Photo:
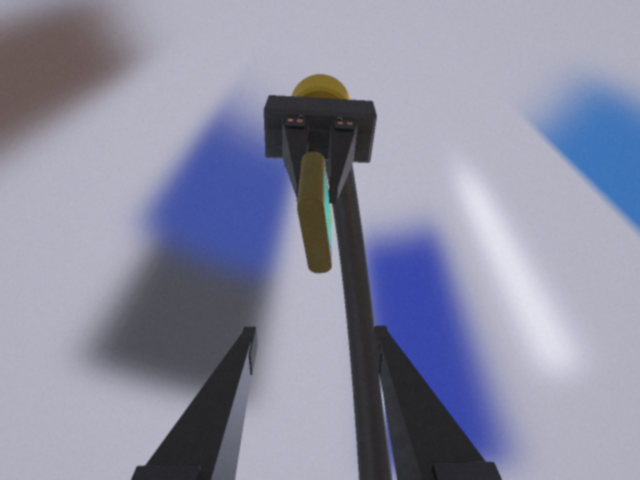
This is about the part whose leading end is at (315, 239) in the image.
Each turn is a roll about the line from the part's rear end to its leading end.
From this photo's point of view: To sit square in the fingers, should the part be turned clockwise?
yes
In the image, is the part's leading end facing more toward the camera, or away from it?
toward
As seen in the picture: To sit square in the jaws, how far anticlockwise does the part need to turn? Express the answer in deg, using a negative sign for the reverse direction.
-10
